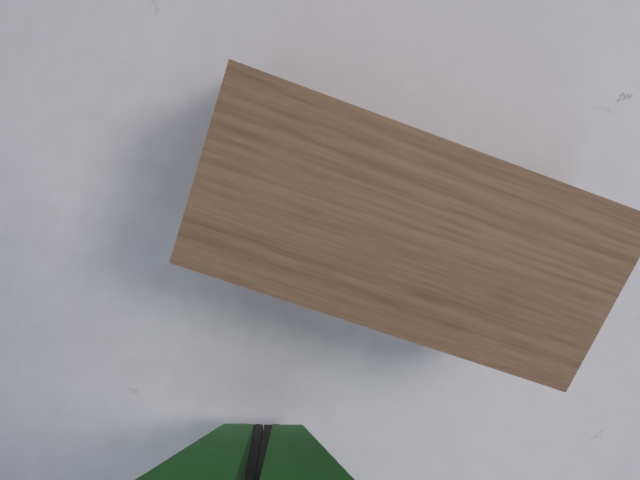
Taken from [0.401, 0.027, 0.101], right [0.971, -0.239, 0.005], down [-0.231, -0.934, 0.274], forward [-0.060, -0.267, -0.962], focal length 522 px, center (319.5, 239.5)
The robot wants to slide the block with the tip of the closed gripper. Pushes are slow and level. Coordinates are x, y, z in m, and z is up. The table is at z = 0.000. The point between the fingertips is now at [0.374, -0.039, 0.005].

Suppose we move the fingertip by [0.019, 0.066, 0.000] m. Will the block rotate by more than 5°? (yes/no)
yes

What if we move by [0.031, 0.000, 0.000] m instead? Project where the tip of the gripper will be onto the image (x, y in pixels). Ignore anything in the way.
[404, 403]

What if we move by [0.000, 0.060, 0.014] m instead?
[153, 173]
